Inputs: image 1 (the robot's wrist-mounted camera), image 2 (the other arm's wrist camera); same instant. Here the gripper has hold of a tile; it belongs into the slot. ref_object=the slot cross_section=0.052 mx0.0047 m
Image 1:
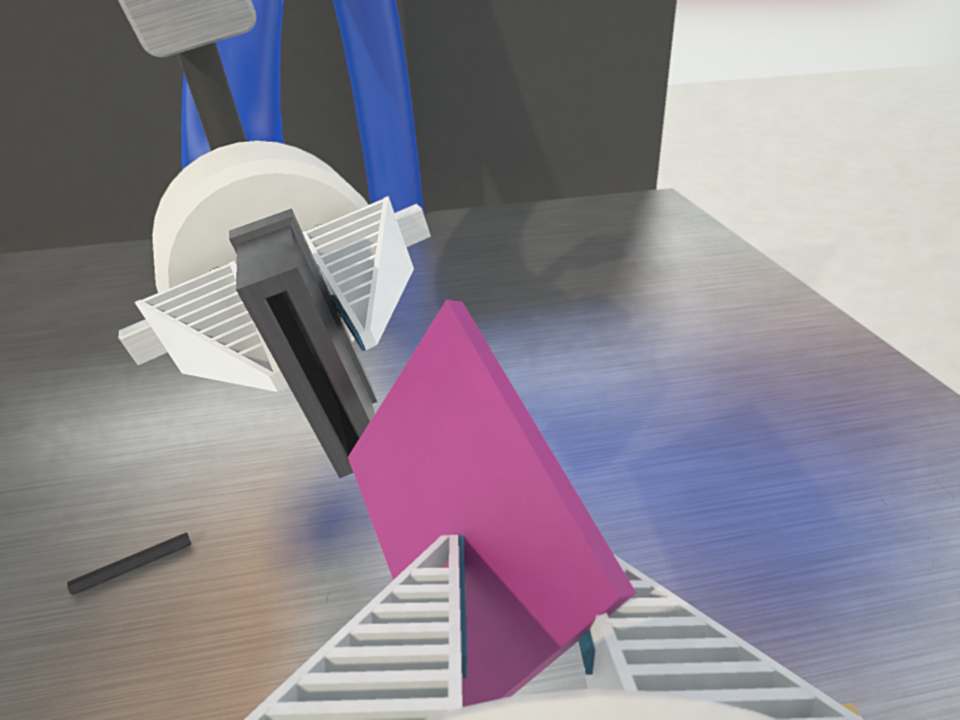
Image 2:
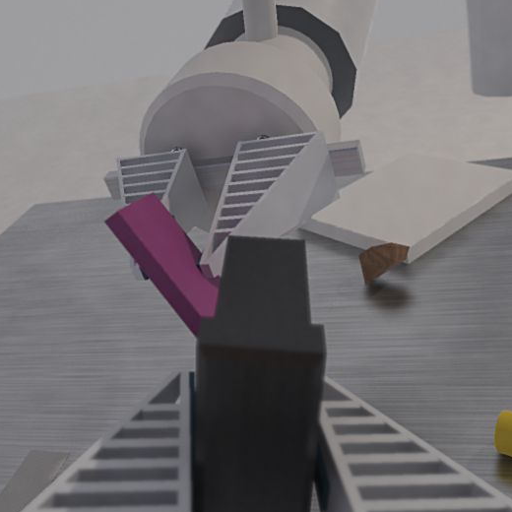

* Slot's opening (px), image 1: (320, 384)
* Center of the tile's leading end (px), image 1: (400, 385)
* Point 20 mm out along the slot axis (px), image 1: (329, 433)
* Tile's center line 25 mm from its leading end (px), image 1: (442, 476)
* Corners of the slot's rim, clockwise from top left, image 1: (265, 299), (285, 292), (366, 453), (349, 460)
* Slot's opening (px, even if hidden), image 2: (258, 374)
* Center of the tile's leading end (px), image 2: (181, 305)
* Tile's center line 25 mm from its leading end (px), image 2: (188, 282)
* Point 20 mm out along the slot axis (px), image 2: (261, 317)
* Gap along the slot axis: 0.0177 m
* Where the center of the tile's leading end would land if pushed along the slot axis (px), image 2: (168, 353)
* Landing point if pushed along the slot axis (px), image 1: (386, 346)
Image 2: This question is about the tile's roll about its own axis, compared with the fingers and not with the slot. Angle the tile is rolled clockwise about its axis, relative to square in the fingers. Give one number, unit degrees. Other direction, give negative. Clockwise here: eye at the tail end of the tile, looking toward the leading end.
31
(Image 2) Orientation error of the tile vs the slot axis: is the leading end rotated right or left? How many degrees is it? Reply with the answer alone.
1° right
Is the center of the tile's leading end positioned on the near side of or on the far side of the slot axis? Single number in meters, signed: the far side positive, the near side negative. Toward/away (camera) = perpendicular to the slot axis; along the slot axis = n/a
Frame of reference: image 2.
-0.0013
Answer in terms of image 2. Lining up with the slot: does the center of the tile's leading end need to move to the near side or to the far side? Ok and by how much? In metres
0.0013 m to the far side
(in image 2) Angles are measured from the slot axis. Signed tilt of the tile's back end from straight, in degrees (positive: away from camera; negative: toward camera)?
+19°
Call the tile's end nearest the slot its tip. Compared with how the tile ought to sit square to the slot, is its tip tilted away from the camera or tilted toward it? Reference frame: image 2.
Toward it
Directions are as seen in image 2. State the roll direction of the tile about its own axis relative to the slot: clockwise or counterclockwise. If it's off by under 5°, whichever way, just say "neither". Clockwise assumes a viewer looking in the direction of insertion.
Clockwise
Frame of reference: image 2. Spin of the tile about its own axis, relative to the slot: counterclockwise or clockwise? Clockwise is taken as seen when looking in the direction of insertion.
Clockwise
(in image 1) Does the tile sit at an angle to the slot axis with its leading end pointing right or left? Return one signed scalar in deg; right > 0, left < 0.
-6
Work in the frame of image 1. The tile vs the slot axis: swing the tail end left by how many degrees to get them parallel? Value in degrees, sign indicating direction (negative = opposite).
6
